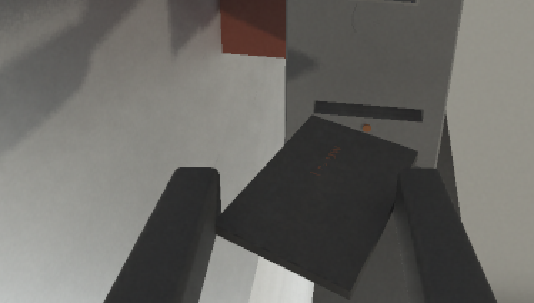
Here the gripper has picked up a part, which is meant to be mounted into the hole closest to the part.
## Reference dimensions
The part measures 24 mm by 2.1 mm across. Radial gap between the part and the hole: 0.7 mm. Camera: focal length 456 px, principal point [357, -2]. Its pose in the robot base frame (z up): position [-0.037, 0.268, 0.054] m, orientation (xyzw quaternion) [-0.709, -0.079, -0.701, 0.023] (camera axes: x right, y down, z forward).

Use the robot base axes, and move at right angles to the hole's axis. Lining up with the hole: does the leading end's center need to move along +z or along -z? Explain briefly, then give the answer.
Move right ≈ 0.9 mm, along [-0.02, 0.03, 1.00]
Move farther from the camera ≈ 1.4 mm, along [0.49, -0.87, 0.04]
z: 0.9 × 1.0 + 1.4 × 0.04 = 1.0 mm
Answer: +z
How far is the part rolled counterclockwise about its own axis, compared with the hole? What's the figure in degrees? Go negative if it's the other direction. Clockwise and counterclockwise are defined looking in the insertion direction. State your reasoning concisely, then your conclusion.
Across its leading end, its midline runs from [312, 118] to [418, 154]
Matched to the hole, that would run from [312, 118] to [418, 154]
So it's rolled about 0°
Answer: 0
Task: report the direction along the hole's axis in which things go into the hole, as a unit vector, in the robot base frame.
[0.87, 0.50, 0.00]
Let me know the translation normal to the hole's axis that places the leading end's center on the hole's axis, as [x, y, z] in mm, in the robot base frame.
[0.7, -1.2, 1.0]
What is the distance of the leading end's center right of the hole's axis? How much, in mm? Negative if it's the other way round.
-0.9
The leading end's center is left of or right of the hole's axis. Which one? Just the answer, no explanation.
left
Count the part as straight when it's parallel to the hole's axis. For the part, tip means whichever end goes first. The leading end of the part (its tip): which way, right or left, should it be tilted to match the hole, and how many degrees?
Left, 22°
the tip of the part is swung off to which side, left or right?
right
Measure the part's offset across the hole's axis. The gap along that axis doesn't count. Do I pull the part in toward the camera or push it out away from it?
Push it out away from the camera, 1.4 mm.
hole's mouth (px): [368, 111]
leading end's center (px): [362, 135]
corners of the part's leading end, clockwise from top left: [312, 114], [418, 150], [417, 159], [312, 122]
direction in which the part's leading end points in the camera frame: [0.41, -0.32, 0.86]
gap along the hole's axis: 10.5 mm
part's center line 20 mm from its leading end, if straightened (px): [359, 212]
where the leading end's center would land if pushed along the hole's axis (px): [364, 106]
